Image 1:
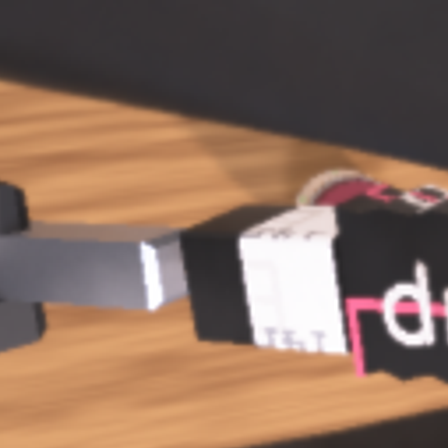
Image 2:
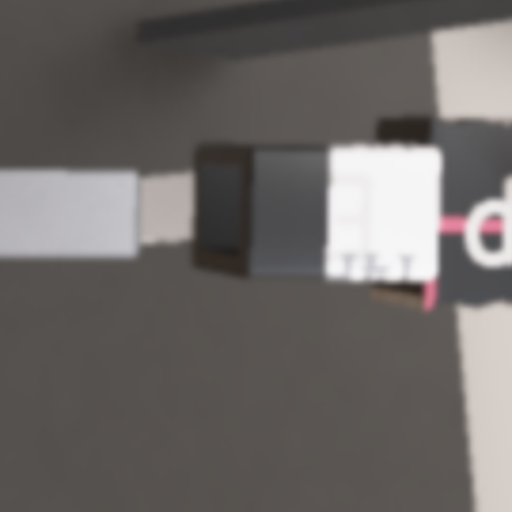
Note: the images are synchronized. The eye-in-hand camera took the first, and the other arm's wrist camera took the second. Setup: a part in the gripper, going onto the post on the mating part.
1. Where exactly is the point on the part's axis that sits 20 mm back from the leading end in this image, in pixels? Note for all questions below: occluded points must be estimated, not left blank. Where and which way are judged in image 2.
(381, 210)

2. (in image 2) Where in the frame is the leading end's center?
(219, 208)

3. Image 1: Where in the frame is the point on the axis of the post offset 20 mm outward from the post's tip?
(301, 275)

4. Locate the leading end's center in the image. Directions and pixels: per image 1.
(222, 271)

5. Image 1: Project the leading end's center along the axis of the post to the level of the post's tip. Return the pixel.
(162, 267)

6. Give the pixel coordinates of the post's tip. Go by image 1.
(175, 268)

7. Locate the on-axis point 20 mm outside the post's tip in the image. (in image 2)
(292, 216)

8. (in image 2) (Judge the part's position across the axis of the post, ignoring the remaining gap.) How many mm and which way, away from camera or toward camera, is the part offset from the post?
2.5 mm toward the camera.

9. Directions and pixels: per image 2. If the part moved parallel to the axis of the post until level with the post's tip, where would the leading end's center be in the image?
(137, 207)

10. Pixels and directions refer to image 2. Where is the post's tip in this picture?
(128, 214)
